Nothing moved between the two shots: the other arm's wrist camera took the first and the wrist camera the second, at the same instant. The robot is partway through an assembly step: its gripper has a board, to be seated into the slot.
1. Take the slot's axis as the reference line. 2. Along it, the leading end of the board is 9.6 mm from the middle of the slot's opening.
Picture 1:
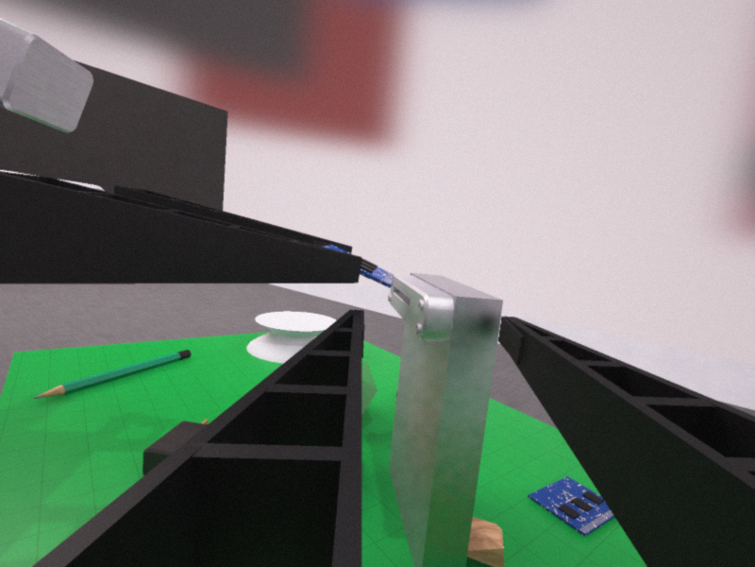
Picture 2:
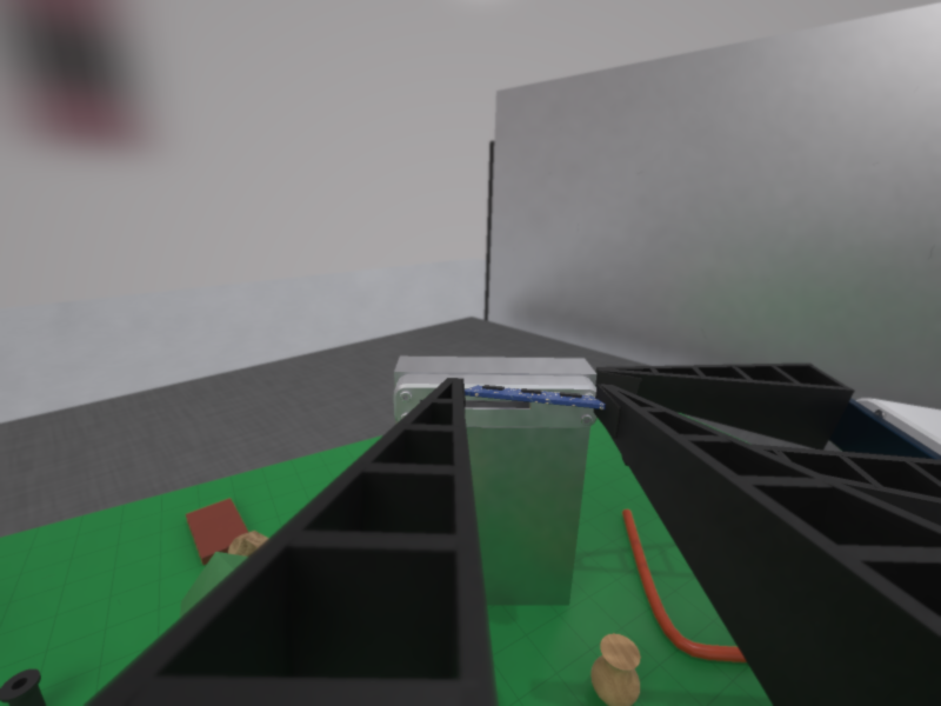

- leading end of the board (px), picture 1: [392, 280]
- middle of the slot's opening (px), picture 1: [400, 295]
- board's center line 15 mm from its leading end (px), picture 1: [364, 267]
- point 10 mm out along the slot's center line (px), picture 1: [382, 294]
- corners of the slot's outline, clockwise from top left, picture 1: [393, 286], [409, 300], [409, 306], [393, 291]
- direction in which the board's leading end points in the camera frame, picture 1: [0.90, 0.44, -0.01]
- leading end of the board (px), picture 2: [533, 392]
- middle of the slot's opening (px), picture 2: [475, 404]
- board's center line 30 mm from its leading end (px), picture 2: [532, 398]
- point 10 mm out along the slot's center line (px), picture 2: [476, 415]
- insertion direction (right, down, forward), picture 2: [-0.02, -0.32, 0.95]
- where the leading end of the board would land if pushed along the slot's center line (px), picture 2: [529, 382]
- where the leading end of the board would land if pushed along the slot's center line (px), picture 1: [411, 282]
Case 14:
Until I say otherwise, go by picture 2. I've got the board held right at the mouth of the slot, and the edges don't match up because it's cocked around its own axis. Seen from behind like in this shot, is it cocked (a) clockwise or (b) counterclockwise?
a
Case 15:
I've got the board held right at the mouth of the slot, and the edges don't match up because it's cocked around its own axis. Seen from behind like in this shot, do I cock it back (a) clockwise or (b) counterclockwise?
b
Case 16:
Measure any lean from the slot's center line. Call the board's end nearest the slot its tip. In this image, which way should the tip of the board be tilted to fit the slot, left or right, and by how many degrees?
Left, 5 degrees
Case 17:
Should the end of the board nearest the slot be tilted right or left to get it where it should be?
left
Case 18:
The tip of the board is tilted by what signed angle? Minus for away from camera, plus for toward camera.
-22°
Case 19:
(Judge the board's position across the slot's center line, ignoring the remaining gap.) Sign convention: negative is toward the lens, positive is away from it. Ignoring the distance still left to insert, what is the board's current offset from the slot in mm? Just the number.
-4.6
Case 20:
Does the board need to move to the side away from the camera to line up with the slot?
Yes
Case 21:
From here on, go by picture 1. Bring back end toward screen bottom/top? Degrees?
Toward screen bottom, 21°
